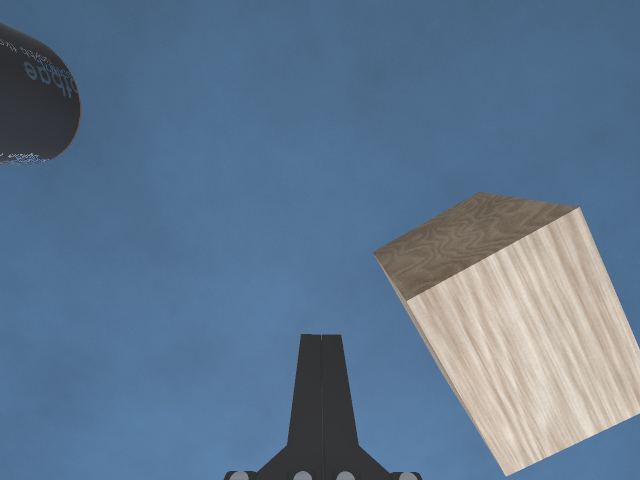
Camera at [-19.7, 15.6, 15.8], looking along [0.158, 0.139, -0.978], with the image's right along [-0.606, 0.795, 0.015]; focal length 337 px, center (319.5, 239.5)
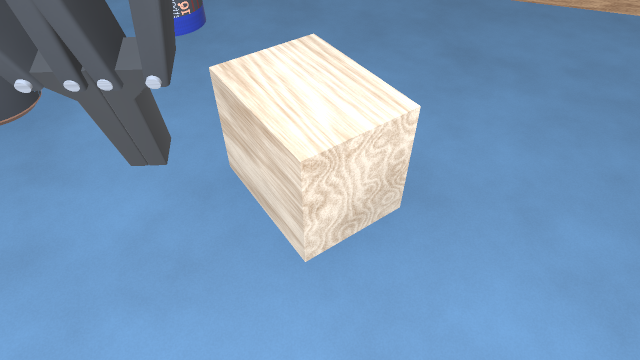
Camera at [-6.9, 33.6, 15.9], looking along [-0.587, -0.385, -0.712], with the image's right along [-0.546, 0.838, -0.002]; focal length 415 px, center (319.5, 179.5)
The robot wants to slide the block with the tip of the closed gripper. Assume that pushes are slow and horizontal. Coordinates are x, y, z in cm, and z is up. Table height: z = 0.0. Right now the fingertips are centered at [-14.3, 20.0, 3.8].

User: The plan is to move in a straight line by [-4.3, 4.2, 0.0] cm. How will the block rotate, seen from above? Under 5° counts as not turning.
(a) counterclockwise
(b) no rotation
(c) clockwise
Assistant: b
